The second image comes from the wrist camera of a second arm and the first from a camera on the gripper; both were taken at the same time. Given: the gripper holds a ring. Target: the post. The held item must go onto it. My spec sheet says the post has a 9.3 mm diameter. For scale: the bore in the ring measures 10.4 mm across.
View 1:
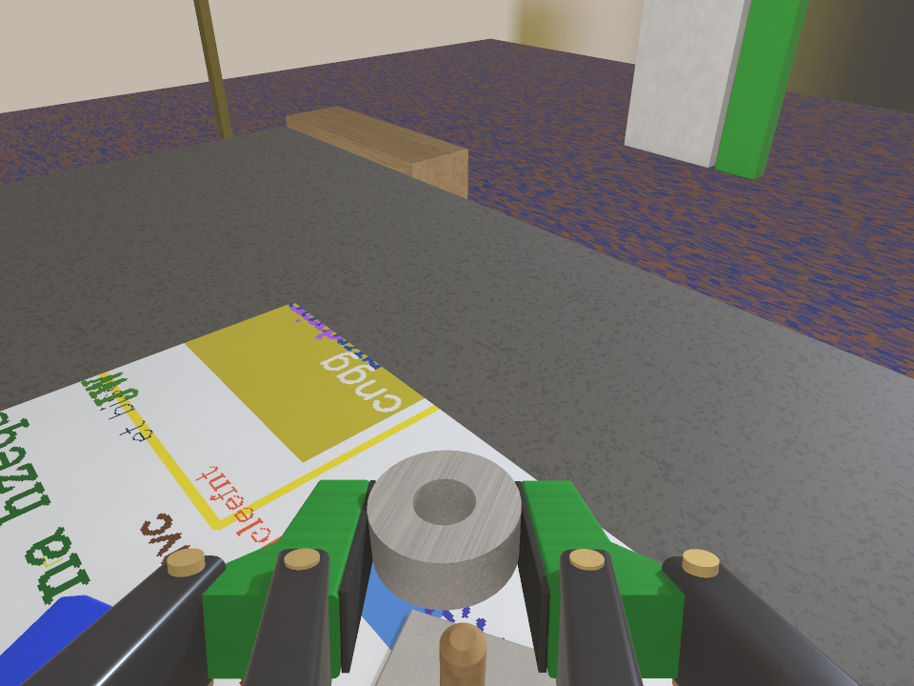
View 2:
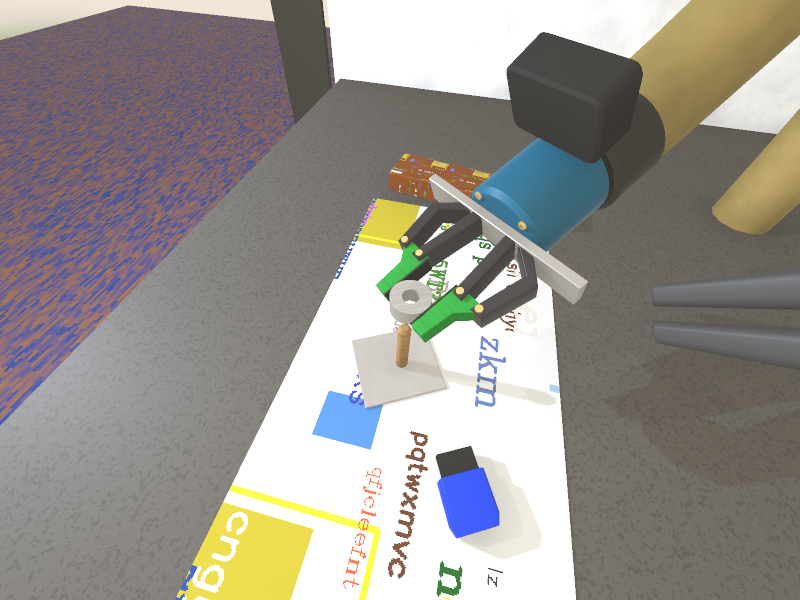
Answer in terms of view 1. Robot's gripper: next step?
Shift the ring 3.2 mm right. Then slide it straight on.

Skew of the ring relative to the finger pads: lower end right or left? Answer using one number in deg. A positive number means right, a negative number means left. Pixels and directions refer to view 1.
2
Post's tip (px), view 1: (463, 638)
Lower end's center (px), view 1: (445, 548)
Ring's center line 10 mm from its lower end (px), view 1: (444, 506)
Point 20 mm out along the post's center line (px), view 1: (464, 571)
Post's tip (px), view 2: (404, 327)
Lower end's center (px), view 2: (409, 307)
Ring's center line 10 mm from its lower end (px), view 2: (410, 297)
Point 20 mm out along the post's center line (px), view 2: (406, 310)
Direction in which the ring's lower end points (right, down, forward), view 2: [-0.03, 0.61, 0.79]
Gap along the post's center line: 26.2 mm
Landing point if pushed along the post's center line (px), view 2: (407, 331)
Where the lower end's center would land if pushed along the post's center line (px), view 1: (446, 638)
